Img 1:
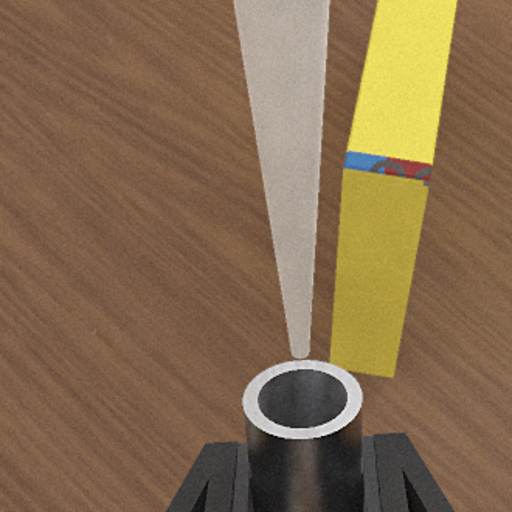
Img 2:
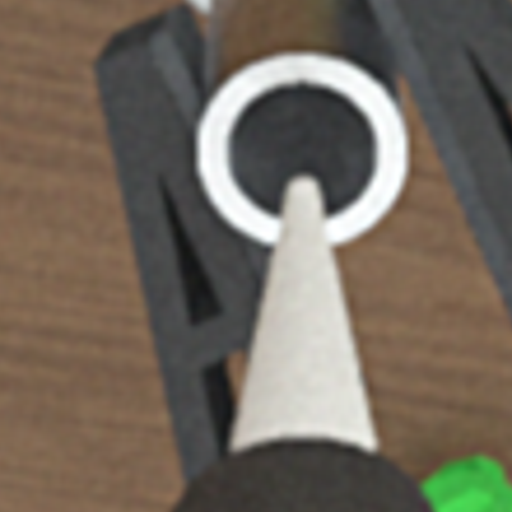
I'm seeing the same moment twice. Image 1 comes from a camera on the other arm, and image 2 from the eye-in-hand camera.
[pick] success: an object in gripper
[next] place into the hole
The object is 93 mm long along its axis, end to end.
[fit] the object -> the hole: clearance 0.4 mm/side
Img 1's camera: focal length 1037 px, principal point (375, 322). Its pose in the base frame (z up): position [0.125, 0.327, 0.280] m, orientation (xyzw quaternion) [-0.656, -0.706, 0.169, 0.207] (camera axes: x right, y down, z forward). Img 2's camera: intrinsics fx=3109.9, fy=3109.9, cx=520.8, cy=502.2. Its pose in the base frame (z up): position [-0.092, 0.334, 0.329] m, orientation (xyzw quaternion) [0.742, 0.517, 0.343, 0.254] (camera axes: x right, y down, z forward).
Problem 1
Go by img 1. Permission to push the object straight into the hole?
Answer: Yes. It's lined up and straight, so push it straight in.
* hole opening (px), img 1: (302, 397)
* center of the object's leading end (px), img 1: (300, 353)
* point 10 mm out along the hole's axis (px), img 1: (299, 335)
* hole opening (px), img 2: (302, 153)
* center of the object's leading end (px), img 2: (302, 191)
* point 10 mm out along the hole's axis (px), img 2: (302, 207)
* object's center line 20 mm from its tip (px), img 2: (303, 311)
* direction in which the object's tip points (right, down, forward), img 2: [-0.06, -0.48, 0.87]
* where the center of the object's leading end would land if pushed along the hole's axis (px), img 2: (302, 153)
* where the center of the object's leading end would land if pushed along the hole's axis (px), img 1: (302, 397)
